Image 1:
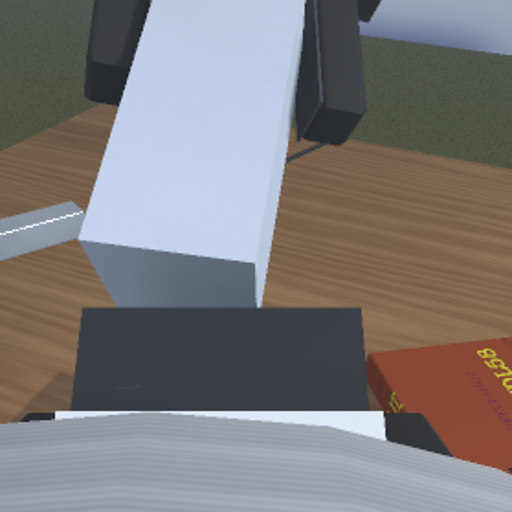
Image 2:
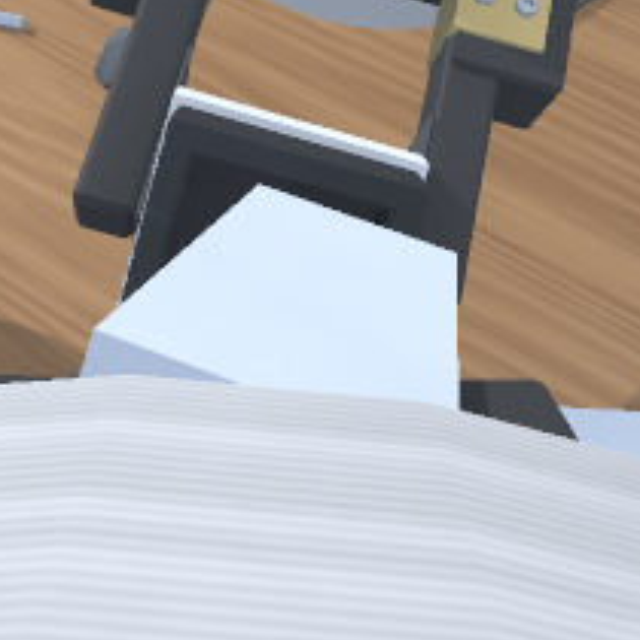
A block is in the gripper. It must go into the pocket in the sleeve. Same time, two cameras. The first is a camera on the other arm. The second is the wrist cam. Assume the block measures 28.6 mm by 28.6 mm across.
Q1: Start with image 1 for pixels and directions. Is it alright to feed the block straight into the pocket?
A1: No. Swing the block's rear end 9° left, pivoting on its tip. Shift the block 8.8 mm right and 0.6 mm away from the camera. Then slide it straight in.
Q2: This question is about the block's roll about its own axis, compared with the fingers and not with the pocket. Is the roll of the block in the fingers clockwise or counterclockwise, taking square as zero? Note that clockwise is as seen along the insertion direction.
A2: clockwise
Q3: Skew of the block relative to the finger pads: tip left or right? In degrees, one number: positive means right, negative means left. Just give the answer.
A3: -9
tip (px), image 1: (177, 288)
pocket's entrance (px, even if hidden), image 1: (225, 350)
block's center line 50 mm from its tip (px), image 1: (226, 74)
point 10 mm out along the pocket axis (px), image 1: (226, 297)
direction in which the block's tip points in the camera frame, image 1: [-0.16, 0.90, -0.40]
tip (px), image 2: (324, 312)
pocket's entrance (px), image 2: (263, 280)
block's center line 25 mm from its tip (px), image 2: (298, 373)
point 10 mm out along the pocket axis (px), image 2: (261, 301)
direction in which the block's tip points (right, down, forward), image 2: [0.17, -0.16, 0.97]
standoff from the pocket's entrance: 11.1 mm
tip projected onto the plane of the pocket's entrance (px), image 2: (321, 288)
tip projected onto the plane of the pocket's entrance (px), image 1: (174, 348)
